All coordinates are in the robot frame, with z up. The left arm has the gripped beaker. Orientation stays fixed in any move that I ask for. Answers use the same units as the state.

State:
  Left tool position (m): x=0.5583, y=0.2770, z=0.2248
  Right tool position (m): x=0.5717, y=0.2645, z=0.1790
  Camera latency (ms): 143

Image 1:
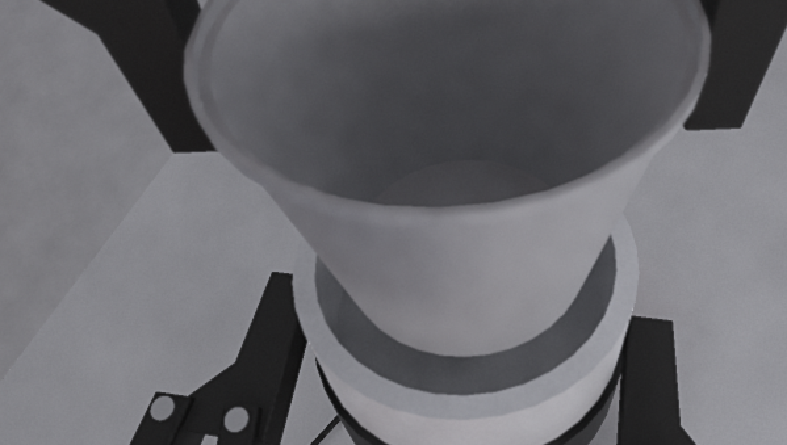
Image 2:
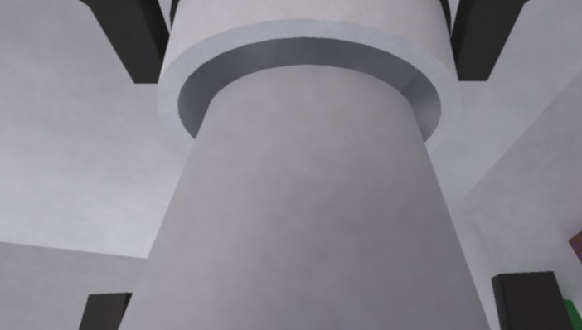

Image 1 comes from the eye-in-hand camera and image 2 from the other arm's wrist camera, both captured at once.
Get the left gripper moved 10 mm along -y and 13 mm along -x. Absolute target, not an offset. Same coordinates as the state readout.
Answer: x=0.5453, y=0.2670, z=0.2248
